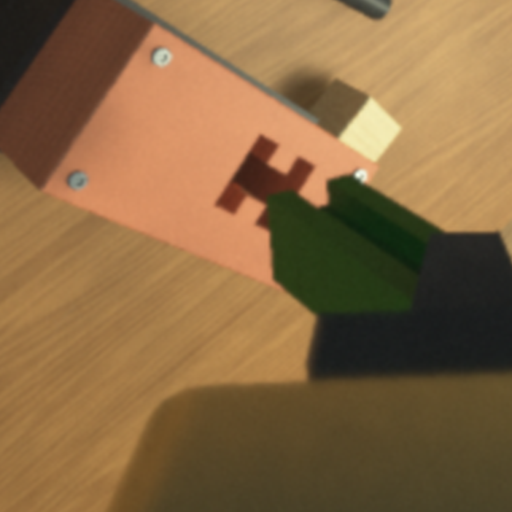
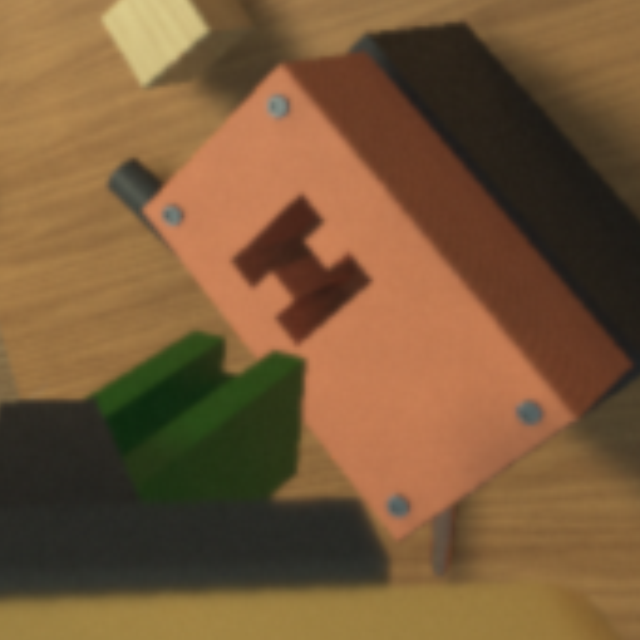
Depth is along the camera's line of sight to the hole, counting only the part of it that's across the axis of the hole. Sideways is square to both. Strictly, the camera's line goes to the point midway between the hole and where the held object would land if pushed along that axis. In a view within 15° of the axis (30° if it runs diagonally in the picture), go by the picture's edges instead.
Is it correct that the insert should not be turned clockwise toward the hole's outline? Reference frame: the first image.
No

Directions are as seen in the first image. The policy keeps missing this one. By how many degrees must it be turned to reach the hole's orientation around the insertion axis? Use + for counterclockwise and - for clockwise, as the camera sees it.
-40.1°

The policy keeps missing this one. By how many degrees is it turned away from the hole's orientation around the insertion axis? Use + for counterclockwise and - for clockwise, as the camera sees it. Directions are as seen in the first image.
40.1°

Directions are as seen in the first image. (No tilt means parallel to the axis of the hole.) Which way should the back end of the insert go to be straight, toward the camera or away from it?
Away from the camera, by 4.5°.

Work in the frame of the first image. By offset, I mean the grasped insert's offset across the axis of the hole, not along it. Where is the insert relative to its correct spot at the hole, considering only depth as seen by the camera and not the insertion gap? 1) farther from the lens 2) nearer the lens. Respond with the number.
2

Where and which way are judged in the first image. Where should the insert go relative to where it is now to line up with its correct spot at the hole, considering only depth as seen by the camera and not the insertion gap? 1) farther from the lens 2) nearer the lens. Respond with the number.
1

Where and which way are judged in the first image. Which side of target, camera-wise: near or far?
Near.
